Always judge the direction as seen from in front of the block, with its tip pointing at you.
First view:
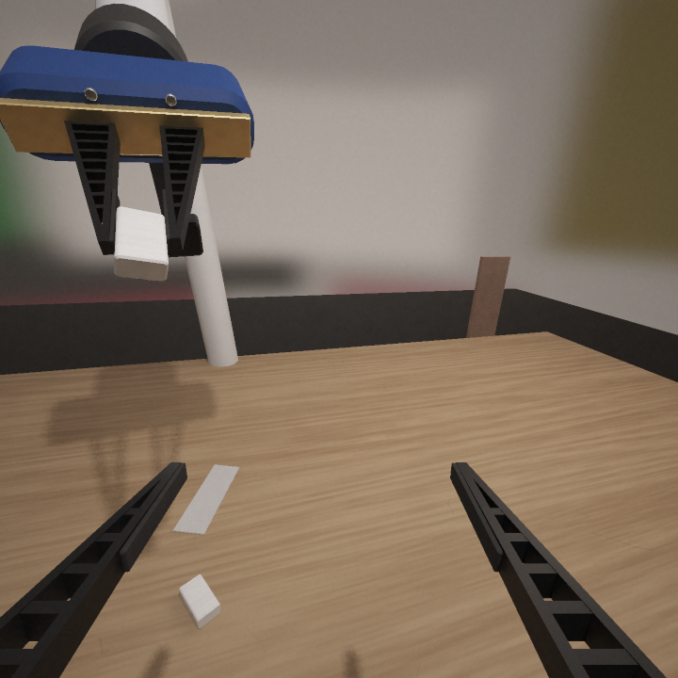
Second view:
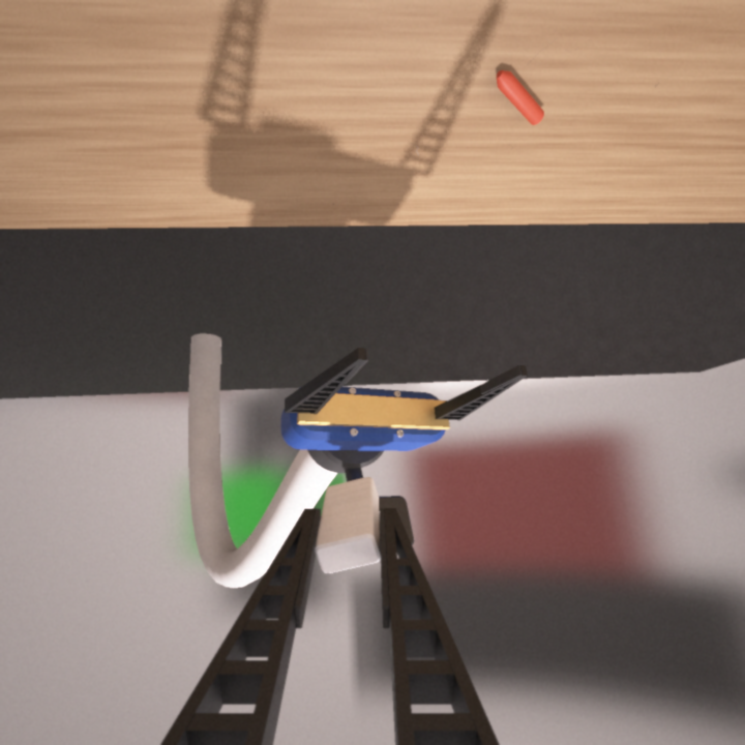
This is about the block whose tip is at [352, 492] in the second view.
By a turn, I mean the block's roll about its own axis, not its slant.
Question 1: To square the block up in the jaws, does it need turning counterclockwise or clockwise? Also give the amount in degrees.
16° counterclockwise
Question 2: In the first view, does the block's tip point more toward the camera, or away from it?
Toward
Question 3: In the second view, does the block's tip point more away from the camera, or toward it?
Away
